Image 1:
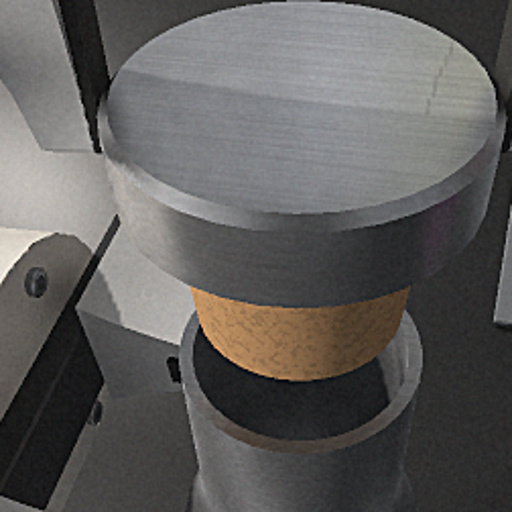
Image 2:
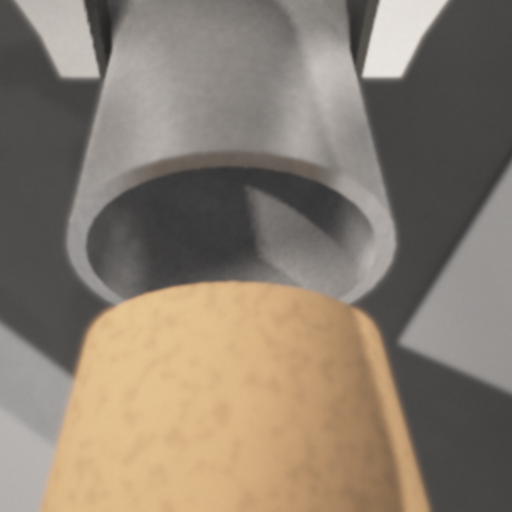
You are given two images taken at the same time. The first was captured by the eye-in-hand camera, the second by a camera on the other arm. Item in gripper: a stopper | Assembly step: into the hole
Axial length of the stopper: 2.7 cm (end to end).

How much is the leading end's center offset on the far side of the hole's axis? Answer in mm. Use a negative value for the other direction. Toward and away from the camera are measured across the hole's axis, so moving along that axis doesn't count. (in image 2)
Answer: 0.0
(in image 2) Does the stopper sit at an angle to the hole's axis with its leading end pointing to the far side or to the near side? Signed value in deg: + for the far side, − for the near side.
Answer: 0
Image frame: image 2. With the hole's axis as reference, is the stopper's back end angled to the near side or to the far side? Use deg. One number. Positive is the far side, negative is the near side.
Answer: 0
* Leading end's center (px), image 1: (299, 297)
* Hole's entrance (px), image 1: (300, 347)
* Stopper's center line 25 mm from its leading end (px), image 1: (300, 110)
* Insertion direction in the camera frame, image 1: [0.02, 0.69, 0.73]
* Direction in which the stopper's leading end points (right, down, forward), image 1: [0.02, 0.69, 0.72]
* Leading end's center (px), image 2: (233, 354)
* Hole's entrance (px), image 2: (231, 261)
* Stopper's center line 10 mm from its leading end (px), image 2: (234, 493)
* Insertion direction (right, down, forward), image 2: [0.00, -0.74, 0.67]
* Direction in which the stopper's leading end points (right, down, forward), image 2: [0.00, -0.75, 0.67]
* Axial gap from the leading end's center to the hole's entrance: 9.0 mm
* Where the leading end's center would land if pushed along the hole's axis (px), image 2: (232, 261)
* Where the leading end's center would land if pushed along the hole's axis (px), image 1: (300, 346)
